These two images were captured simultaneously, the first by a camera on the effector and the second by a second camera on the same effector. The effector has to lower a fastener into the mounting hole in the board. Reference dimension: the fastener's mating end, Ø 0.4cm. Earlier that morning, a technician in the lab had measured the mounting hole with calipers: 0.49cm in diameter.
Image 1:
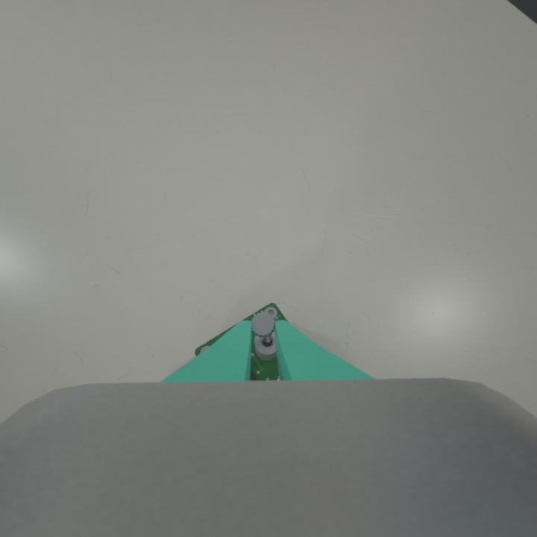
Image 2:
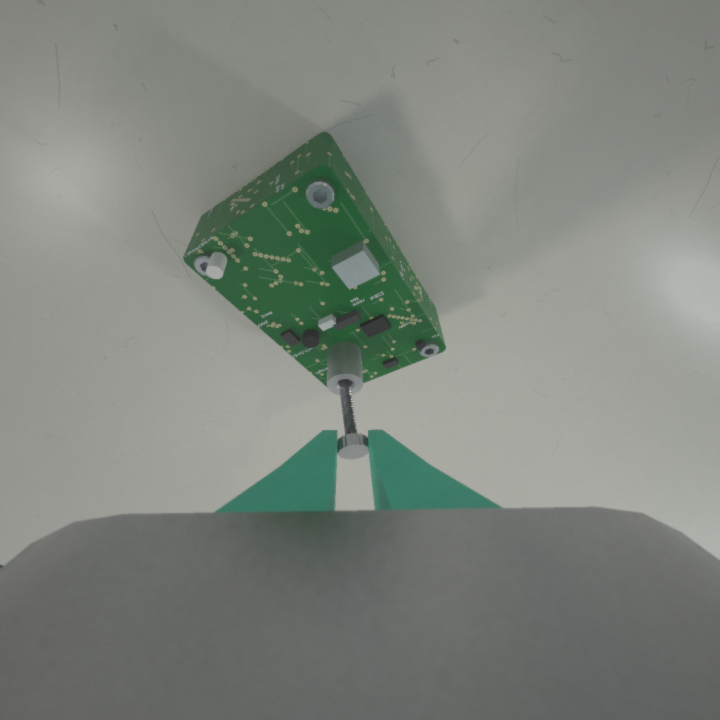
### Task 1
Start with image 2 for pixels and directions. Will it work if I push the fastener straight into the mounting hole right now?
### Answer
Not yet. Swing the fastener's rear end 5 degrees left, pivoting on its tip. Shift the fastener 1.0 mm toward the camera. Then guide it straight in.
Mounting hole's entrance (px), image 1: [267, 341]
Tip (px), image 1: [267, 338]
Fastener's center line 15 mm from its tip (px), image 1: [264, 329]
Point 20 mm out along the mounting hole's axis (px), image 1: [267, 329]
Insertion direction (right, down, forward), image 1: [0.00, 0.48, 0.88]
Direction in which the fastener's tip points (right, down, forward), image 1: [0.08, 0.48, 0.87]
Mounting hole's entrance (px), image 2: [345, 385]
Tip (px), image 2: [345, 389]
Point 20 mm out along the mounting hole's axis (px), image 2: [346, 438]
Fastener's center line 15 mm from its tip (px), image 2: [350, 429]
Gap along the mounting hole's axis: 1.3 mm
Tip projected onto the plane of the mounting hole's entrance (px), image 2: [345, 386]
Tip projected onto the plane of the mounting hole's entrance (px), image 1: [267, 339]
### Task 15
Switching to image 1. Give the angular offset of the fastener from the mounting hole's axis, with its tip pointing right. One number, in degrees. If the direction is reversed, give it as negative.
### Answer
5
